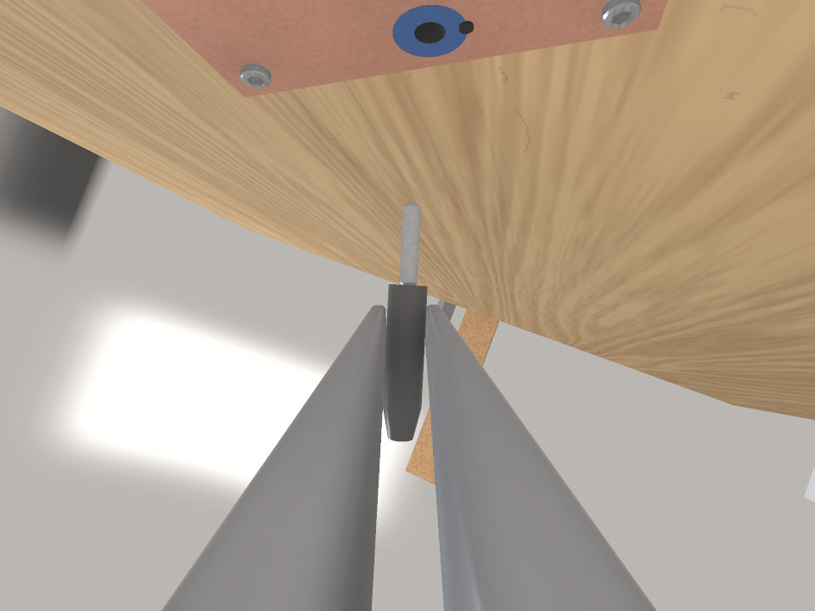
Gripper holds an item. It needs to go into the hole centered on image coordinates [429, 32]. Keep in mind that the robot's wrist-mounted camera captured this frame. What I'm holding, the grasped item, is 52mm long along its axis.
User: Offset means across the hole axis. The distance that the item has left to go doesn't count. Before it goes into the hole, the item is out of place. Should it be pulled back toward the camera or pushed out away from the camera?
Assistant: Pulled back
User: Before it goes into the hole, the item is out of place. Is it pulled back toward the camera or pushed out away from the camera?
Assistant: Pushed out
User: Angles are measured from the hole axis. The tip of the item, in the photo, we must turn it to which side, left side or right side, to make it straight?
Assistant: left
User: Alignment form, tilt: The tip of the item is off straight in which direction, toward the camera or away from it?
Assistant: The tip is off straight by 8° toward the camera.
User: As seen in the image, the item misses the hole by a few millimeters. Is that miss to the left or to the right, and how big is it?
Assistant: To the left, 3.3 mm
